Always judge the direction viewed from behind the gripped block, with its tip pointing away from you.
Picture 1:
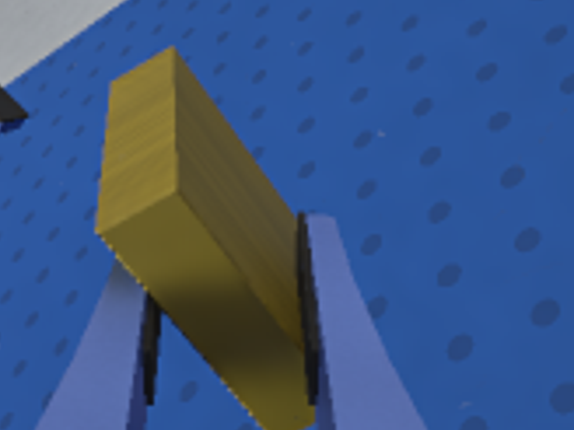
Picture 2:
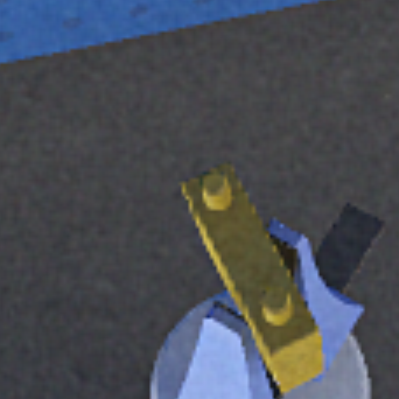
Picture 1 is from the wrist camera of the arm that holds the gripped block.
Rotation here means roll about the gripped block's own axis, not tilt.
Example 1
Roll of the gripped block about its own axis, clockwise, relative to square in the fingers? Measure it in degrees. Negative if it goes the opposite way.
-32
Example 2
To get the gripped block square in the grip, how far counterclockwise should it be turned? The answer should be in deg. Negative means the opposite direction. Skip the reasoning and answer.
-32
